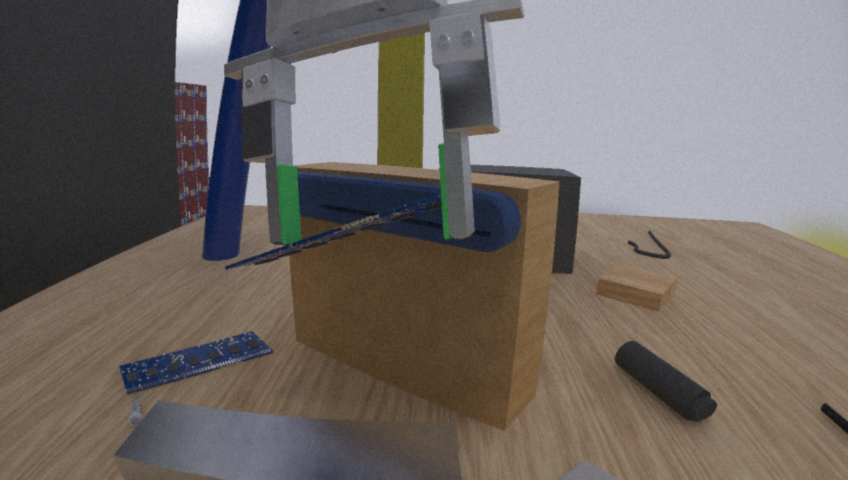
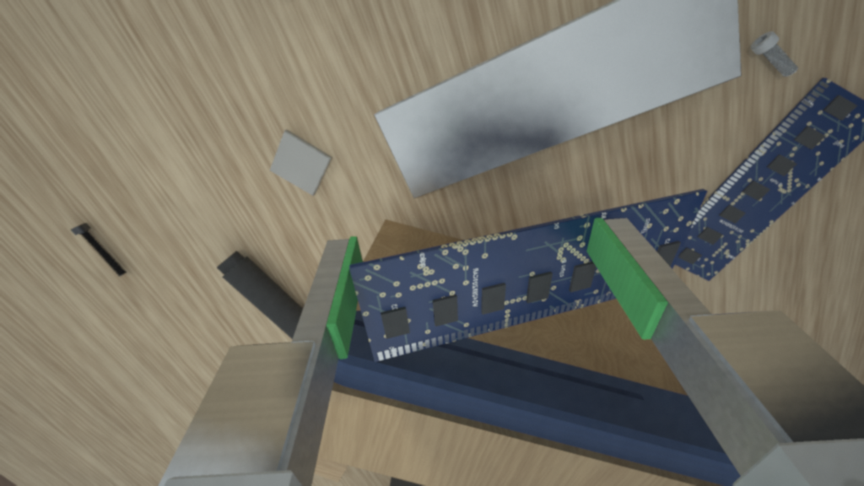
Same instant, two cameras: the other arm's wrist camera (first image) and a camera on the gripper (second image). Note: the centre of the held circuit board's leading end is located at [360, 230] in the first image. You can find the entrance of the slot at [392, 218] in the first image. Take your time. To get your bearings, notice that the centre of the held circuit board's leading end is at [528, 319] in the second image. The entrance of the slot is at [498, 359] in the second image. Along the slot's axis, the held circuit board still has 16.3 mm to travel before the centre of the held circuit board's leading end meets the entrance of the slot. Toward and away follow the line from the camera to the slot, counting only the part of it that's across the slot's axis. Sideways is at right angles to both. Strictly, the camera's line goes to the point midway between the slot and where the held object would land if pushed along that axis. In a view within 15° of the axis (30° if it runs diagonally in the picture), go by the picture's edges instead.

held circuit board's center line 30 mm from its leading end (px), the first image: [323, 235]

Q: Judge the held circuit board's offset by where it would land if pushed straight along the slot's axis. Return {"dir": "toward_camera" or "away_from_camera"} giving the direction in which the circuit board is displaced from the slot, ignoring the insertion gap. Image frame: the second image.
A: {"dir": "away_from_camera"}

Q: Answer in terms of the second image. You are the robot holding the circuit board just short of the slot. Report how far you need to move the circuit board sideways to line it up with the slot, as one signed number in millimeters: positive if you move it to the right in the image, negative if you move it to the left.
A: -3.0 mm

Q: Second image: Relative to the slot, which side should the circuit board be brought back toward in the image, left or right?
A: Left
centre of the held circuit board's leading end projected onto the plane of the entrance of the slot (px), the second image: [511, 355]
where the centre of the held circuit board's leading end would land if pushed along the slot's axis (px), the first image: [385, 224]
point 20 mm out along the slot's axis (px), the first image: [362, 225]

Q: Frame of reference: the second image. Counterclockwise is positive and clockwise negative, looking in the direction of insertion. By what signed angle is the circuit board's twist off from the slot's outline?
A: +22°
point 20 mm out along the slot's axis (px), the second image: [519, 314]
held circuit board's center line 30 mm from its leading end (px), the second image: [539, 243]

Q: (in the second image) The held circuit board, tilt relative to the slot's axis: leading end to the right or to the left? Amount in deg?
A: right, 12 degrees

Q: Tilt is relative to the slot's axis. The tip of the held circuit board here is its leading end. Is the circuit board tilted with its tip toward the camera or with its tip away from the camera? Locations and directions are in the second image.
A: It's tilted 14° with its tip away from the camera.

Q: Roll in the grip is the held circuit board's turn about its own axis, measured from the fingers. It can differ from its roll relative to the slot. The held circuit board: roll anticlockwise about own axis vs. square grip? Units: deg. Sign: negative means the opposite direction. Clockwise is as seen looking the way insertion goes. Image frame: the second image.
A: 13
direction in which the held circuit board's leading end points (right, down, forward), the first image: [0.33, -0.09, 0.94]
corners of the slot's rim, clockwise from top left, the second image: [359, 320], [636, 393], [638, 399], [357, 325]
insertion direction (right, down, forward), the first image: [0.59, -0.19, 0.79]

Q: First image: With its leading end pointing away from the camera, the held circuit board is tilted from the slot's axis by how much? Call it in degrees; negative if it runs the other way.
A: 18

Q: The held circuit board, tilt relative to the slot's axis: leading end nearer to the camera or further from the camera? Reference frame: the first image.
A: further

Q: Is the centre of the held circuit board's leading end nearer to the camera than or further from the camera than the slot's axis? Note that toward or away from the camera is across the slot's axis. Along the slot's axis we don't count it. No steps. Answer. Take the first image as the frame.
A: further

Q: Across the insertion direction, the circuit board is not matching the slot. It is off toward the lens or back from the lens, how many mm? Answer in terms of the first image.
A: Back from the lens, 5.5 mm.
